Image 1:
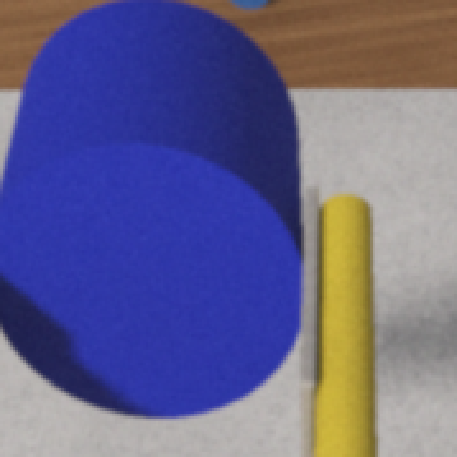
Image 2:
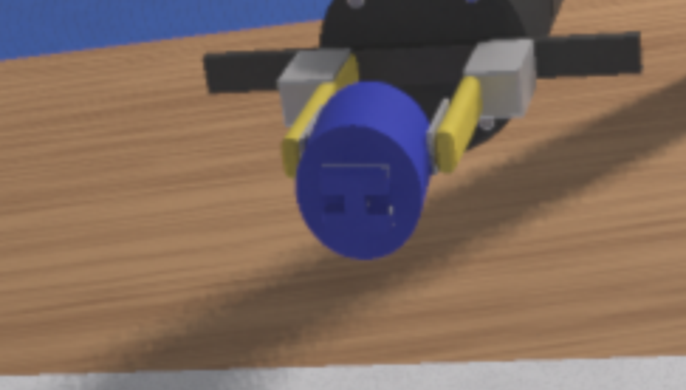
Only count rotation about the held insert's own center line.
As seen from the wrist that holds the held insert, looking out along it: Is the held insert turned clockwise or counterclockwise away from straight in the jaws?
counterclockwise

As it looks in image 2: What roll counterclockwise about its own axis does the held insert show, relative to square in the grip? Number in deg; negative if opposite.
-4

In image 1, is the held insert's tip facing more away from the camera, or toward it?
away

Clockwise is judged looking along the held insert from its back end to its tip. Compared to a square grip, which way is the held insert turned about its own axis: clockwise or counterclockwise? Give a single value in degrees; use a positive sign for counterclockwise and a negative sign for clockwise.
4
